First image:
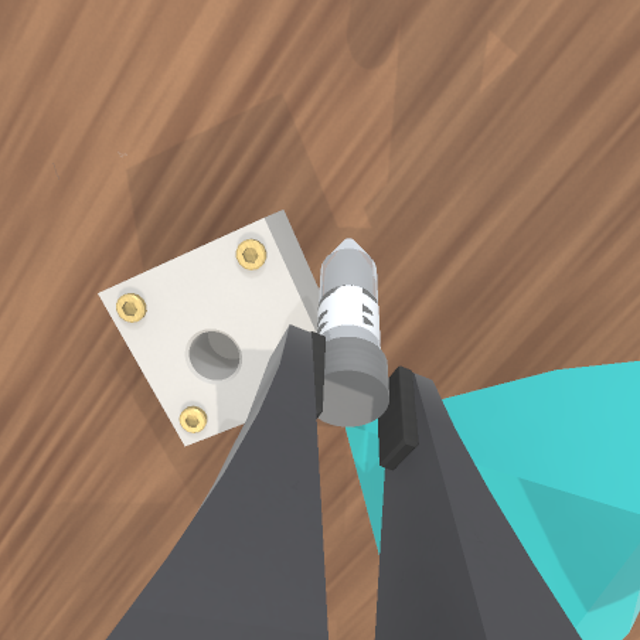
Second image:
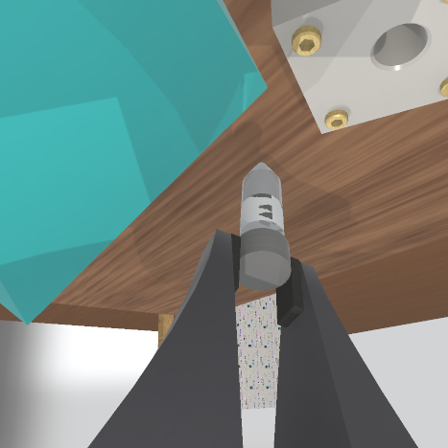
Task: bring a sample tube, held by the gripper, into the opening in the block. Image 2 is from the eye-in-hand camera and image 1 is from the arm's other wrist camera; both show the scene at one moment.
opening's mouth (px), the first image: [213, 357]
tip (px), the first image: [348, 244]
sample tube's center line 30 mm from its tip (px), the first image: [348, 354]
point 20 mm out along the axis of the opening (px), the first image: [187, 387]
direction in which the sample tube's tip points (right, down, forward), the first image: [0.00, -0.75, 0.67]
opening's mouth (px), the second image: [400, 48]
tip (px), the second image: [261, 166]
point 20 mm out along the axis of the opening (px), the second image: [412, 127]
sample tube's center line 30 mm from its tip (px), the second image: [262, 241]
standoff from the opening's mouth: 12.1 mm
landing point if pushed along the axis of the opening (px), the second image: [259, 127]
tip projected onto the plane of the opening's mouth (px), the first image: [351, 237]

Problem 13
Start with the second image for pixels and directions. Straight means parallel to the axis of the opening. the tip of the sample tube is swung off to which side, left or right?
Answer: left

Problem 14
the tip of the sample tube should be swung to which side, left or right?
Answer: right

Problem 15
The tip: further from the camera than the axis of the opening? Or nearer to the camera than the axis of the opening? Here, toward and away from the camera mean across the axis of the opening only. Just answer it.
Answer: further

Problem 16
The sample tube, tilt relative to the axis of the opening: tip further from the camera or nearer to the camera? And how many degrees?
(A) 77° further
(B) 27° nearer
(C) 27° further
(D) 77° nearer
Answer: C

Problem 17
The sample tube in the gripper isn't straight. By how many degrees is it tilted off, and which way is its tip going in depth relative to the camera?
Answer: 27°, tip away from the camera

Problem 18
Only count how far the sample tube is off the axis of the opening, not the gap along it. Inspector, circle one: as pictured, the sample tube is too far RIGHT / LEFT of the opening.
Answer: Left

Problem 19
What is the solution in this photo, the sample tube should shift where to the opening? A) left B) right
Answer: B
